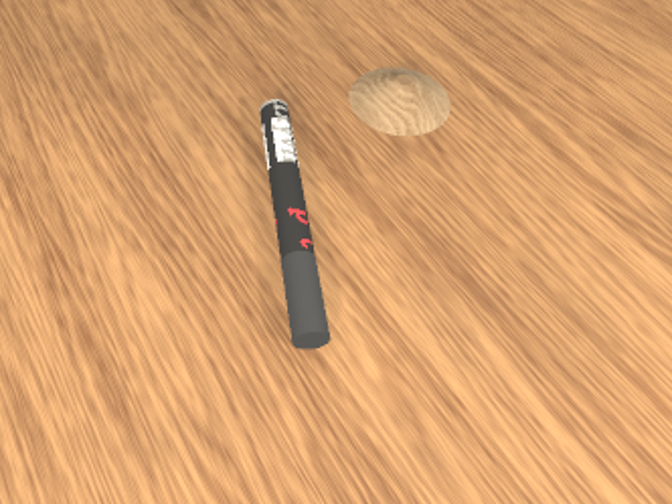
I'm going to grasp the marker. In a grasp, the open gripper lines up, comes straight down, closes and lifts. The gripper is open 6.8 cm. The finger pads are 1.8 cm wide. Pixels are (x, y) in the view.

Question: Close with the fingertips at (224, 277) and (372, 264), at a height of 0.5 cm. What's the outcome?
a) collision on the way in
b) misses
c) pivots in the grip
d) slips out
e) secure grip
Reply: e
